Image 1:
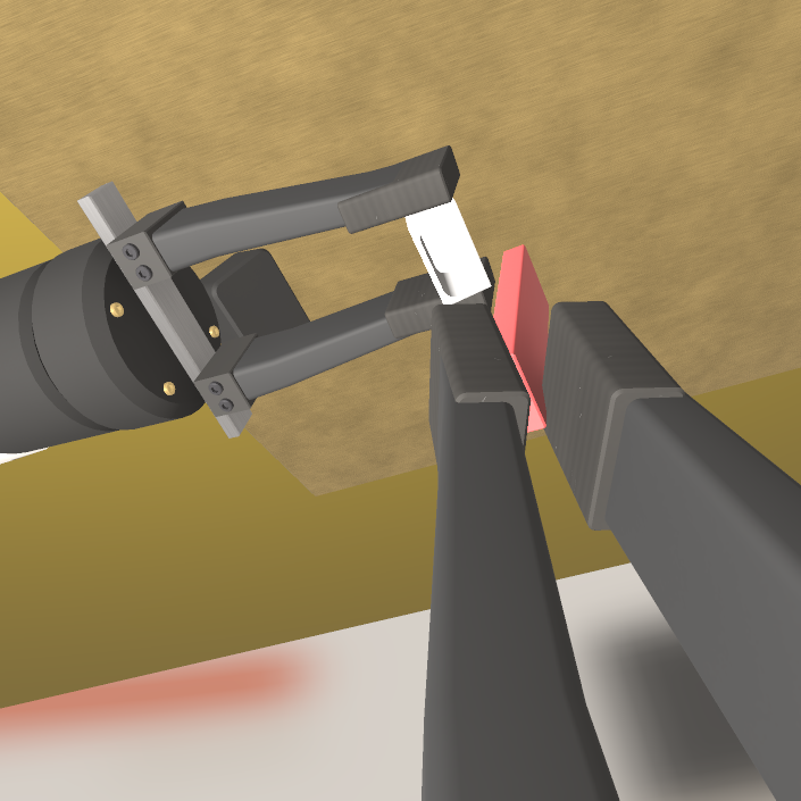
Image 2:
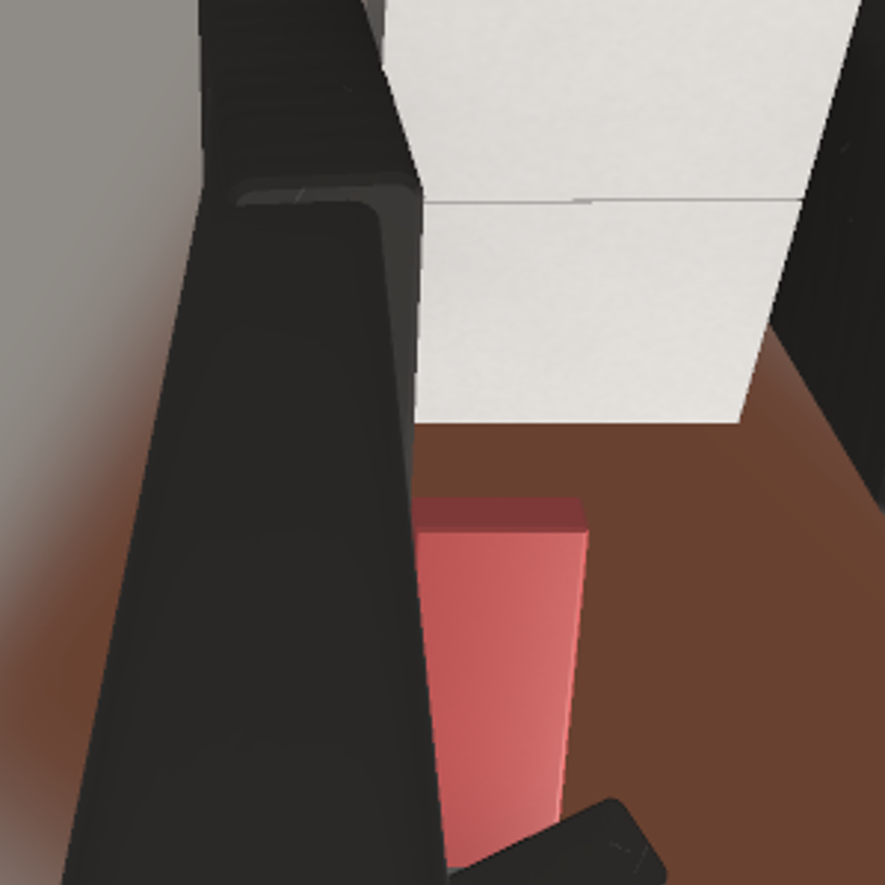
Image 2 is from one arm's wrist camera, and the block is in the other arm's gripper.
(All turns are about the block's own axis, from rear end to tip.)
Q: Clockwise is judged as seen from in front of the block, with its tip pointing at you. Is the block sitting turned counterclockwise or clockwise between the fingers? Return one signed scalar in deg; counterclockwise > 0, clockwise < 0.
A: -26.9
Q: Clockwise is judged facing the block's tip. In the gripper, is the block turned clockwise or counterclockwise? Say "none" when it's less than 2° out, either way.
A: Clockwise
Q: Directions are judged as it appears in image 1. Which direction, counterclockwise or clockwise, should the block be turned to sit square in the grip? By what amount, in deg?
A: 26.9° clockwise
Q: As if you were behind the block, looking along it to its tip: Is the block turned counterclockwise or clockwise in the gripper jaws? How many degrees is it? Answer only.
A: 26.9° counterclockwise
